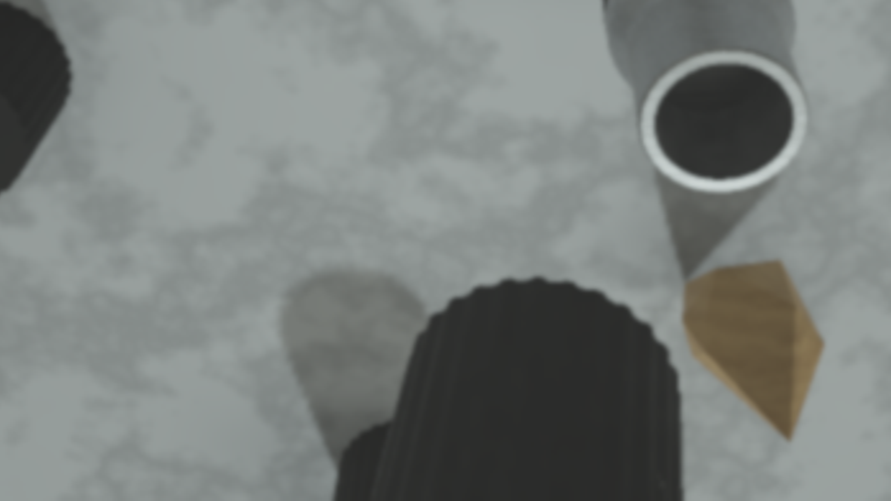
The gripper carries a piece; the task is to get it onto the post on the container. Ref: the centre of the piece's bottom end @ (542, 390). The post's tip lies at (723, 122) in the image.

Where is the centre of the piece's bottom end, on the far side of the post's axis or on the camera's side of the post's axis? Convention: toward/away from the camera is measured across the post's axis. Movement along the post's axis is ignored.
far side

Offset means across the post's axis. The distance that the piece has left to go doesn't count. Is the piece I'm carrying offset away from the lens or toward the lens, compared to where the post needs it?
It's offset away from the lens.

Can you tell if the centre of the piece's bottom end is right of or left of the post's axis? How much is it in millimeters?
left, 21 mm

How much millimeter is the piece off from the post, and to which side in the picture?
21 mm to the left

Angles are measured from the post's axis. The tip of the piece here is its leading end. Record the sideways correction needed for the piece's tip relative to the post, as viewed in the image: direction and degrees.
Left, 6°

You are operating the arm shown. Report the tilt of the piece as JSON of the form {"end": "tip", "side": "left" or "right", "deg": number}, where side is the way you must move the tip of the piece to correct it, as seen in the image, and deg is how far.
{"end": "tip", "side": "left", "deg": 6}

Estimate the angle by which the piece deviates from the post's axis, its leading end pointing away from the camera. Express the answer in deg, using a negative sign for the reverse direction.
+3
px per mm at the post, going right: 9.3
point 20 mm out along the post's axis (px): (756, 257)
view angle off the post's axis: 37°
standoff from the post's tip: 25 mm
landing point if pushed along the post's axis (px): (542, 206)
